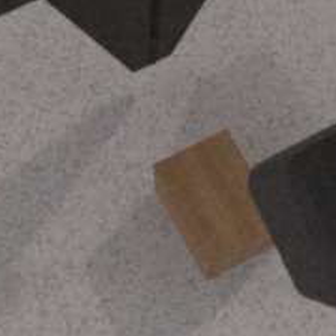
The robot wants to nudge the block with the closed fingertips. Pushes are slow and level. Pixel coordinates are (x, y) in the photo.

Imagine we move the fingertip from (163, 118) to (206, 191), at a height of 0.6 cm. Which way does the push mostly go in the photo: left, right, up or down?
down

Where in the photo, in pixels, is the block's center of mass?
(216, 206)

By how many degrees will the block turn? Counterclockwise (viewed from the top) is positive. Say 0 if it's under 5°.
0
